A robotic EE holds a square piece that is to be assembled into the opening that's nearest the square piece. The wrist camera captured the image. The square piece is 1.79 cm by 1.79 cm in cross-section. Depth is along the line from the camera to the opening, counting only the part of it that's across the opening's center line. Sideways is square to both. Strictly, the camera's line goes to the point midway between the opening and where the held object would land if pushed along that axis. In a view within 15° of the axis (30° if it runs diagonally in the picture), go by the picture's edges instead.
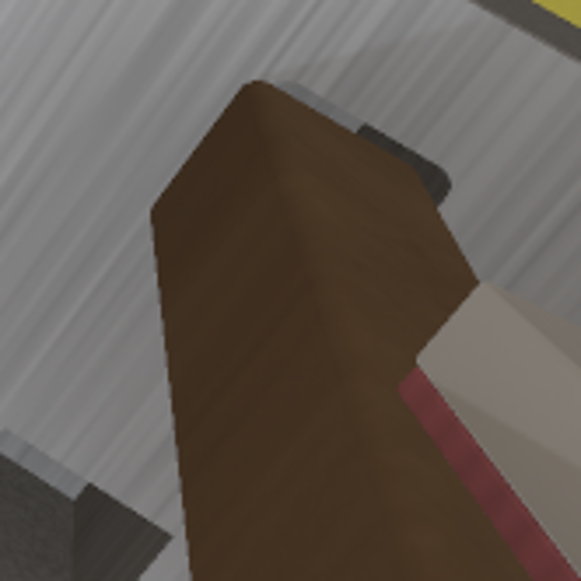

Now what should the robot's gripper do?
Shift the square piece 2.3 mm to the right and 1.2 mm away from the viewer. Then slide it straight in.
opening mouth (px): (309, 201)
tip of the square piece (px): (280, 198)
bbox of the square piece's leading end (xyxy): [142, 72, 427, 319]
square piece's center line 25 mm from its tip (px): (322, 327)
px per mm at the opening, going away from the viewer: 10.2
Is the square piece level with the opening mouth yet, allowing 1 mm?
yes
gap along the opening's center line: 0.5 mm
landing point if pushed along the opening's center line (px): (279, 196)
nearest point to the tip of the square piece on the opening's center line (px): (310, 203)
